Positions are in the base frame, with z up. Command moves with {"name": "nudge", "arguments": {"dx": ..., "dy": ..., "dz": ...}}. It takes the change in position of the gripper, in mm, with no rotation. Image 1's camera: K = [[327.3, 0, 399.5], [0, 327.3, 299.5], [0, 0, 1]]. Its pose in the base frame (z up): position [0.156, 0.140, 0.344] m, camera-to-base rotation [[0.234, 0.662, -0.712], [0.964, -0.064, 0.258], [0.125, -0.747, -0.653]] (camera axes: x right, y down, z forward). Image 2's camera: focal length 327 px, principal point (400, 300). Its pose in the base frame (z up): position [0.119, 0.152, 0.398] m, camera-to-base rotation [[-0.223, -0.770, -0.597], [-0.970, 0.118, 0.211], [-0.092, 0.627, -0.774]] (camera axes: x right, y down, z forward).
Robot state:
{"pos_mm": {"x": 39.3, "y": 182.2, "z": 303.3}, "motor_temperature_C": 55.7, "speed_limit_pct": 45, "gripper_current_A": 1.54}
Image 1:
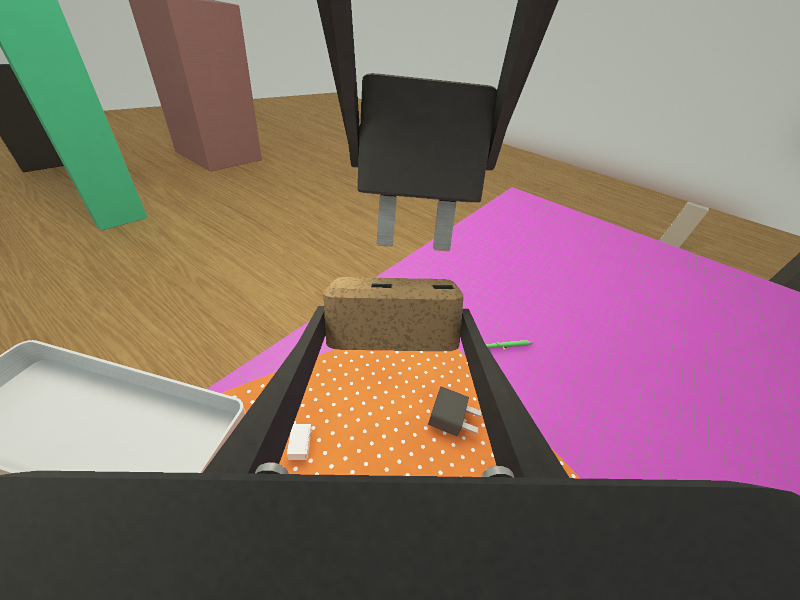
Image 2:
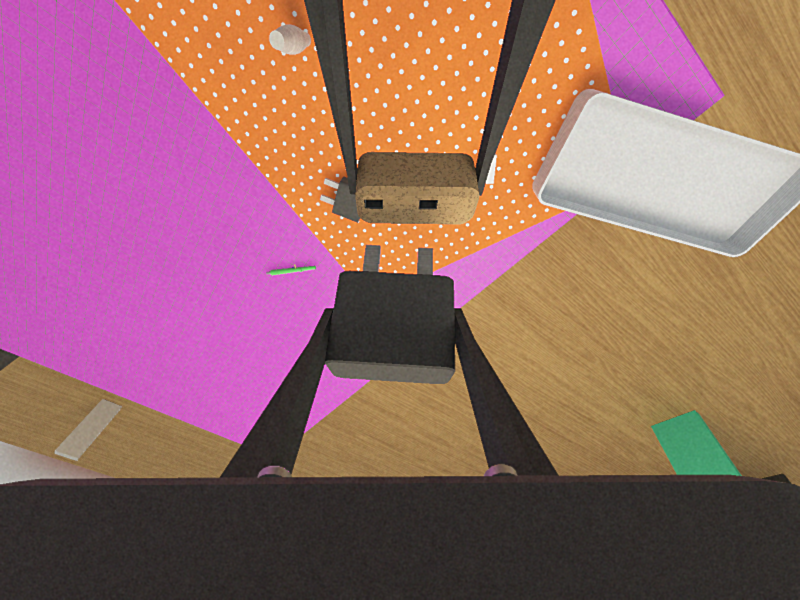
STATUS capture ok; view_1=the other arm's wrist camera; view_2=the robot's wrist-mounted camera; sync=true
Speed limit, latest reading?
45%

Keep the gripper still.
{"name": "nudge", "arguments": {"dx": 0.0, "dy": 0.0, "dz": 0.0}}
